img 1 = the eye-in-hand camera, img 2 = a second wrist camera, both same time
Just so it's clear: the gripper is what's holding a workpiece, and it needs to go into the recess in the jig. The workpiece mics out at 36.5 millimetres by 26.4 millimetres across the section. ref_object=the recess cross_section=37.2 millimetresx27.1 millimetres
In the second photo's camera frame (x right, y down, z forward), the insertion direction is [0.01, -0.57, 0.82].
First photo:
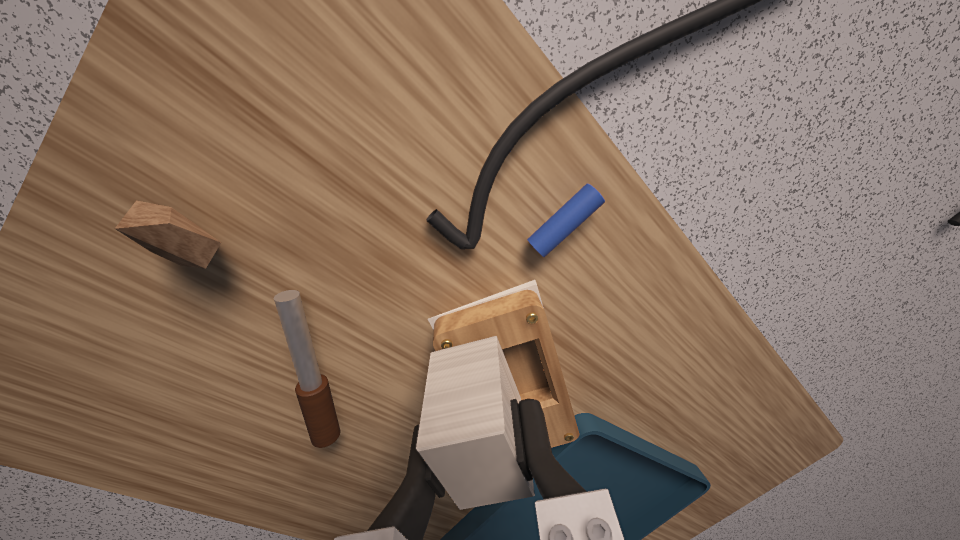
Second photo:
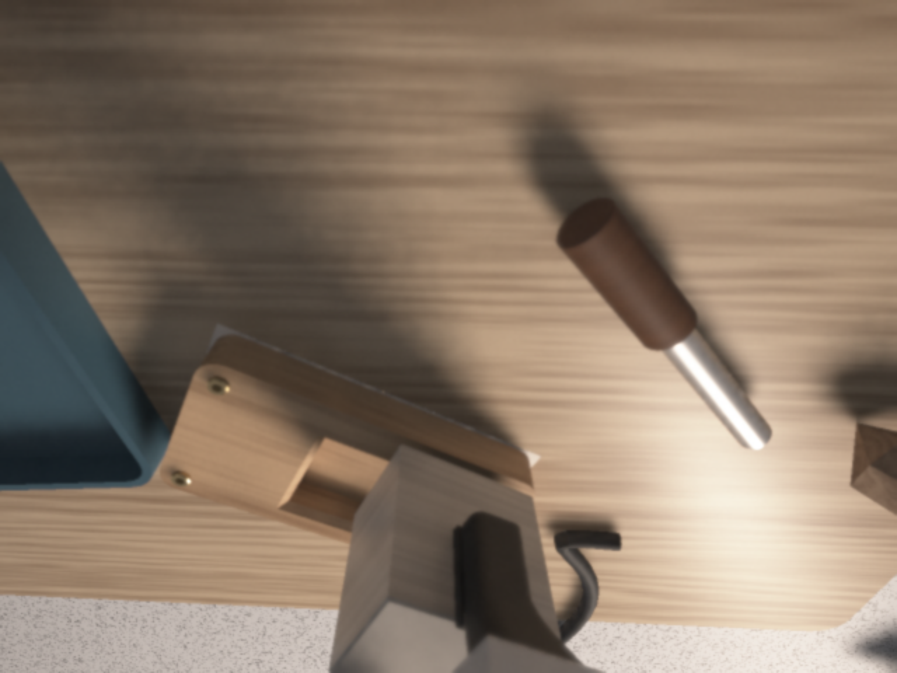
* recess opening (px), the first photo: [515, 383]
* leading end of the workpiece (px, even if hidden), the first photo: [478, 375]
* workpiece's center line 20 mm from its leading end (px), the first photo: [478, 418]
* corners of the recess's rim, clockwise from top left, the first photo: [472, 362], [535, 343], [554, 401], [497, 418]
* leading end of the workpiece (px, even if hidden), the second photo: [443, 503]
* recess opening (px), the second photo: [371, 500]
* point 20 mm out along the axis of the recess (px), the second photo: [360, 570]
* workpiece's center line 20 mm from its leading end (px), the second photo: [443, 573]
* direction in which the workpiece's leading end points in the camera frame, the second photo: [-0.02, -0.51, 0.86]
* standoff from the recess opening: 4 mm
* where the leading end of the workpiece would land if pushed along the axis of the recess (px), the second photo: [443, 490]
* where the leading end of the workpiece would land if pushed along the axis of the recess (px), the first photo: [477, 368]

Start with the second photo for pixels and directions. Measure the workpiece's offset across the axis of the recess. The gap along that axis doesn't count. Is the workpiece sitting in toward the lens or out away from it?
in

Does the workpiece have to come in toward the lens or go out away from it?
out

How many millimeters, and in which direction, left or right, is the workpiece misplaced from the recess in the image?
19 mm, right

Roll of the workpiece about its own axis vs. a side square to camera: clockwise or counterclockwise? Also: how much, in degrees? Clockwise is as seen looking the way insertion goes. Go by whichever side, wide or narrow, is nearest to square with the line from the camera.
clockwise, 29 degrees

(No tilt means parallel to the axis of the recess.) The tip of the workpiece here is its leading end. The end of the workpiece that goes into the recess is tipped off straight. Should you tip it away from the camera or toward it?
toward

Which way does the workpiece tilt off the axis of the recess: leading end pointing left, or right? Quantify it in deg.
left, 1 degree

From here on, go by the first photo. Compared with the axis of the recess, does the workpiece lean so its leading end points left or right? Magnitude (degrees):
right, 4 degrees

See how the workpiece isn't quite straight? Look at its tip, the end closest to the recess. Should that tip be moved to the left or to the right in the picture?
Left
